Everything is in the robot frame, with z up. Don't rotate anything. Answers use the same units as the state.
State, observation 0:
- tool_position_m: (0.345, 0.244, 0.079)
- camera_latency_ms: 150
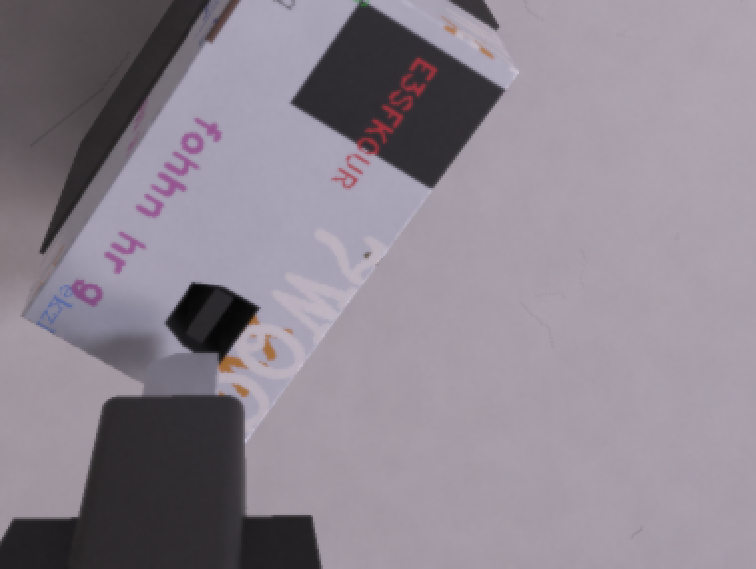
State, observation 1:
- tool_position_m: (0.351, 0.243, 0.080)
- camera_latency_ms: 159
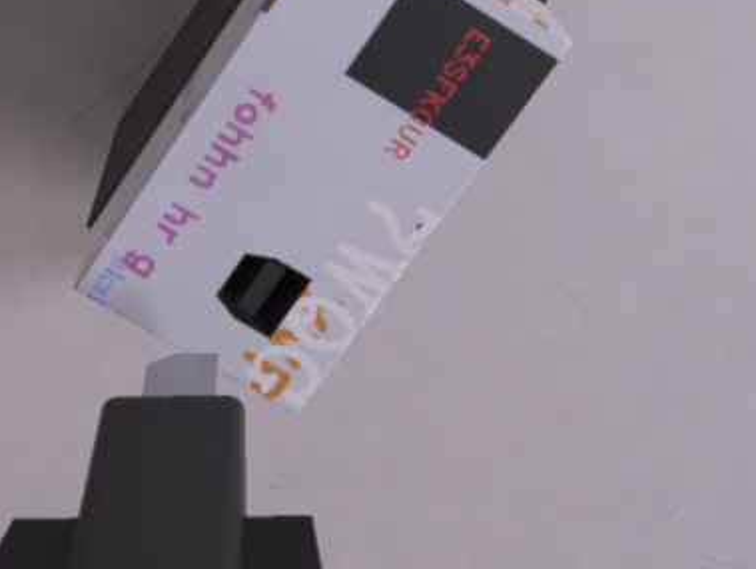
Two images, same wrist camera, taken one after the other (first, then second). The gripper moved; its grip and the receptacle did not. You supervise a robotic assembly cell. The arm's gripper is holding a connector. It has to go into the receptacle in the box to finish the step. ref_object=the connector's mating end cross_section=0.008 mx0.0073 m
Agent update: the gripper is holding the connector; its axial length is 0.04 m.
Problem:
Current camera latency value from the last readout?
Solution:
159 ms
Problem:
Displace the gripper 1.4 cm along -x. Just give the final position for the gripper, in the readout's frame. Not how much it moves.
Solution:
(0.337, 0.243, 0.080)
